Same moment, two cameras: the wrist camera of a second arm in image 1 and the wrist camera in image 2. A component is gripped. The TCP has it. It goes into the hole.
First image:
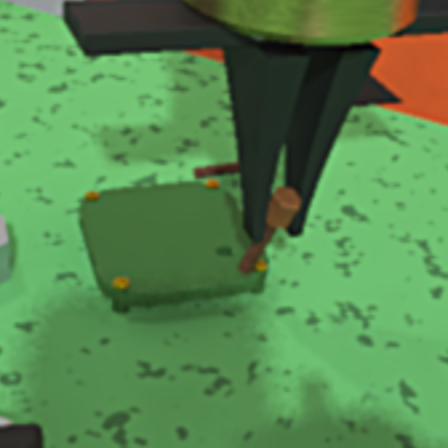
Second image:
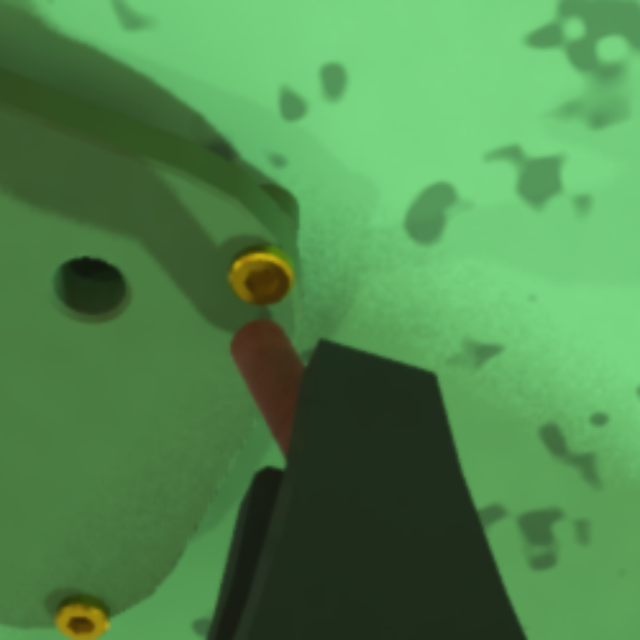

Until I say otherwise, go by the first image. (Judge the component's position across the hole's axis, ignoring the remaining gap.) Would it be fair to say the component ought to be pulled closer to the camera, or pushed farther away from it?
pushed
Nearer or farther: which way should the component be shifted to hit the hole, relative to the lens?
Farther
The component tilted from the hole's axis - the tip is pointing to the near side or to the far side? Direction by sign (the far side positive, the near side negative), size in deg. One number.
10
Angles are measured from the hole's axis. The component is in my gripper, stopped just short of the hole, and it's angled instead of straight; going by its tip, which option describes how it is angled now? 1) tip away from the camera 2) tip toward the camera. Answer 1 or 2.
1
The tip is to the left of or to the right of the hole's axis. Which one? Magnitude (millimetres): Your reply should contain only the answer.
Right, 6.3 mm
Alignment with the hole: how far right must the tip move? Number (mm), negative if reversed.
-6.3
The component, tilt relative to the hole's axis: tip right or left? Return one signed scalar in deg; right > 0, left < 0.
-19
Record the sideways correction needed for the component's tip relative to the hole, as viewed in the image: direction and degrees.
Right, 19°
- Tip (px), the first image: (244,268)
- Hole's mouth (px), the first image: (225,250)
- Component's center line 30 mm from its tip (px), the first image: (286,199)
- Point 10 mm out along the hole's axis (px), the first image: (227,222)
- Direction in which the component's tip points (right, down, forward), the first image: [-0.40, 0.73, 0.55]
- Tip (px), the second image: (258,344)
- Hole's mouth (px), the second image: (88,290)
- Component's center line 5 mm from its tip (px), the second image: (278,380)
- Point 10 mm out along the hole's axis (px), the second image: (64,378)
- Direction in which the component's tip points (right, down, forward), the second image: [-0.35, -0.43, 0.83]
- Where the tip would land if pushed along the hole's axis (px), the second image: (259,328)
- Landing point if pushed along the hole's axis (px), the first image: (244,273)
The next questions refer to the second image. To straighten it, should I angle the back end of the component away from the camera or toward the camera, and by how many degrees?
Away from the camera, 11 degrees
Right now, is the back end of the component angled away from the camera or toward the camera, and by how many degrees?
Toward the camera, 11 degrees
